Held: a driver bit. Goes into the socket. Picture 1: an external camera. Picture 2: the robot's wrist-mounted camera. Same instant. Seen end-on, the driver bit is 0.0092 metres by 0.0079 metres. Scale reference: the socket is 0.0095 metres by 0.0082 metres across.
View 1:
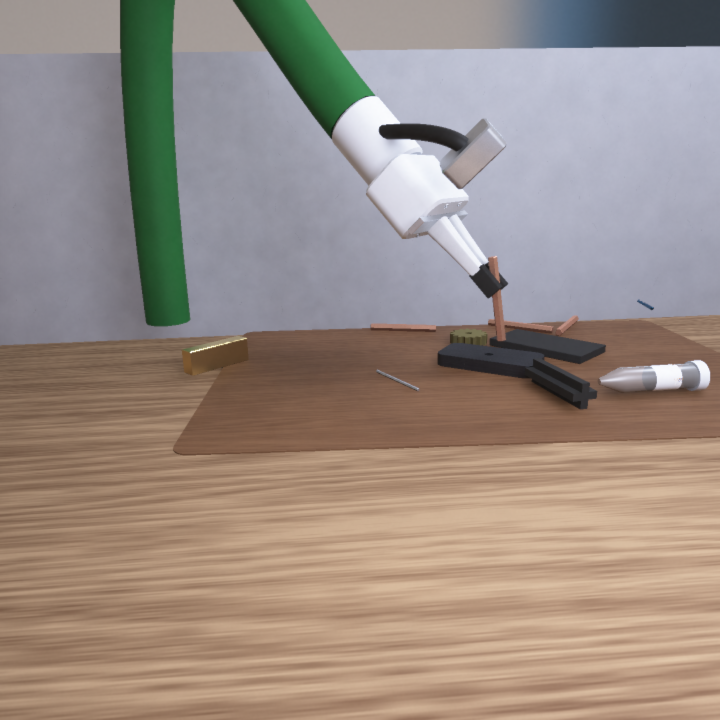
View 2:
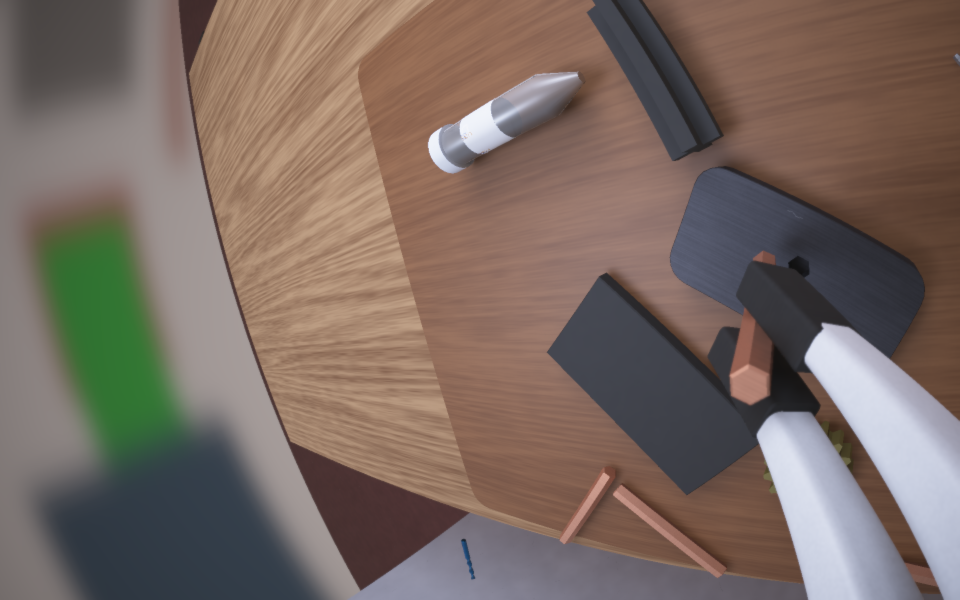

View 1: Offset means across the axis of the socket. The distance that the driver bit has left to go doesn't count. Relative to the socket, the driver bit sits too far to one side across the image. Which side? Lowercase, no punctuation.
right

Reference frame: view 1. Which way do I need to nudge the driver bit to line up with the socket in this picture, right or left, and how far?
Left, 11.5 mm

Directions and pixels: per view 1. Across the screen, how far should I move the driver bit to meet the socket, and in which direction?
11.5 mm to the left

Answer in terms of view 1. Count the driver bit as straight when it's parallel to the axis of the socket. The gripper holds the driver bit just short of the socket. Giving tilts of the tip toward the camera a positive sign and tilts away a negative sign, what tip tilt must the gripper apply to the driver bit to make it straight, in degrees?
-2°

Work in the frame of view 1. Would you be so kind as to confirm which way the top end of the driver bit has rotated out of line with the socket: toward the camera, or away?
Away

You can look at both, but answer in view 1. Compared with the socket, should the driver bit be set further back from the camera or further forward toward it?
Further back

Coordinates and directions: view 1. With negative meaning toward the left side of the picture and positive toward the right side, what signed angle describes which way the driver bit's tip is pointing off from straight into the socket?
+8°

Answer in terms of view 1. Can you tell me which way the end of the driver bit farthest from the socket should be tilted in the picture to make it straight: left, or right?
Right
